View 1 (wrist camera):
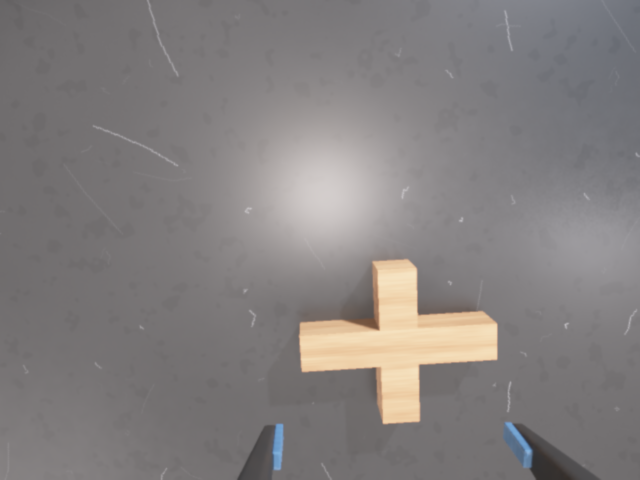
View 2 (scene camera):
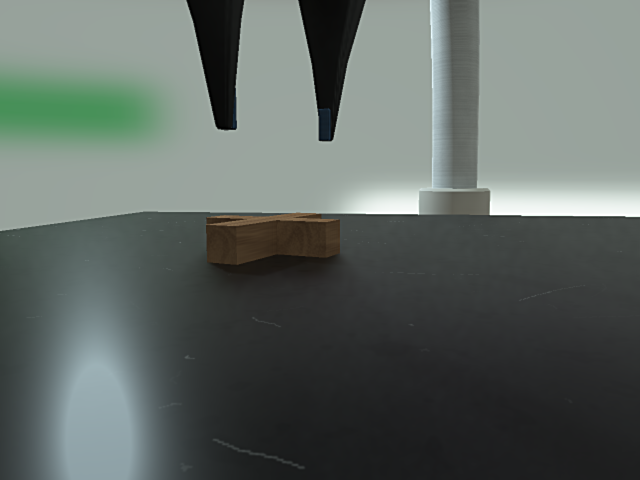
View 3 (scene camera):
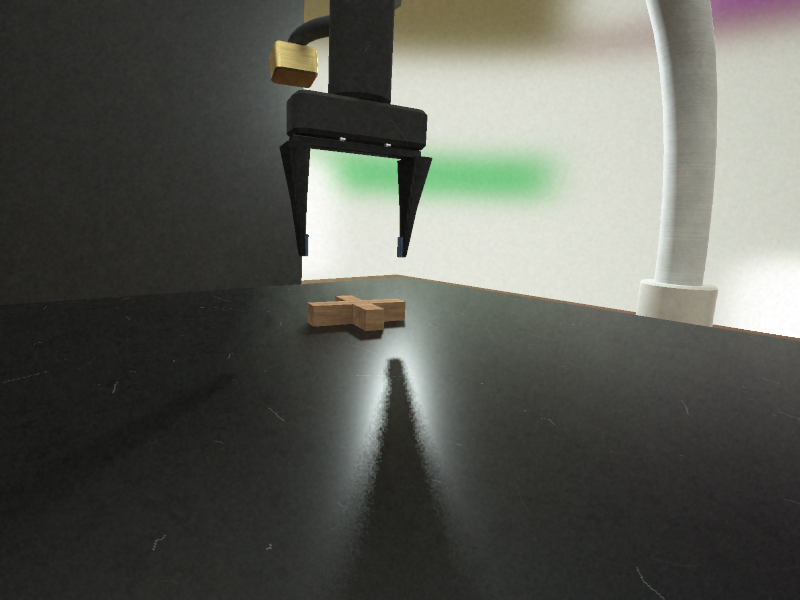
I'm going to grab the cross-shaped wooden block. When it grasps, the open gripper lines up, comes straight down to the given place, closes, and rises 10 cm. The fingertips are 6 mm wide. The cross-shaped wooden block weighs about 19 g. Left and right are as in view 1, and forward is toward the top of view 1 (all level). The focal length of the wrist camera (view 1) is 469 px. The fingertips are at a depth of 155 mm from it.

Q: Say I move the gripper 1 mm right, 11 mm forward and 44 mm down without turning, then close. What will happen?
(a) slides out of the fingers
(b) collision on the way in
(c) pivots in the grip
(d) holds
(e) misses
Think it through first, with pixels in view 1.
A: Open fingertips: (291, 346) and (464, 346)
Their height above the table: 9 mm
Way in: a finger hits the cross-shaped wooden block at (473, 357).
Answer: b
